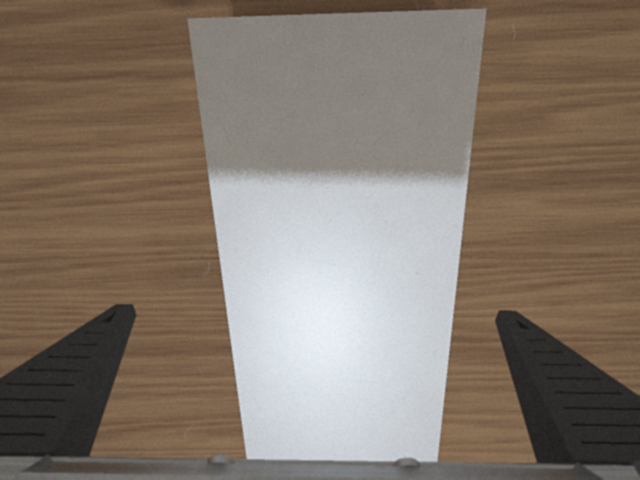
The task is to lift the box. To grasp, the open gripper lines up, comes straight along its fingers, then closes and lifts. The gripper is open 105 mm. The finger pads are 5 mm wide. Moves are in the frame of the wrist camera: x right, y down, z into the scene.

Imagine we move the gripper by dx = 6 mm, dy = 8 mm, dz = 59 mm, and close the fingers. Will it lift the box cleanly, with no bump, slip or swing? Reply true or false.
true

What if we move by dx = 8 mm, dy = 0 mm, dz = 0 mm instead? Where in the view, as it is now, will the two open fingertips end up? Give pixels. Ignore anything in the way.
[162, 309] and [523, 315]

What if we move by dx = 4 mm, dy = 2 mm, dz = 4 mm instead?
[152, 314] and [503, 320]

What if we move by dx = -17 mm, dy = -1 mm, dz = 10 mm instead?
[93, 300] and [430, 305]

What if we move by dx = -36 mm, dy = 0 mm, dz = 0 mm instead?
[9, 309] and [371, 315]

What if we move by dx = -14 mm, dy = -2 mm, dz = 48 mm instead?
[147, 286] and [413, 290]

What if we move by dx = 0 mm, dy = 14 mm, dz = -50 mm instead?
[22, 429] and [603, 438]

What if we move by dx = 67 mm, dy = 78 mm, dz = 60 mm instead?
[352, 473] and [601, 477]
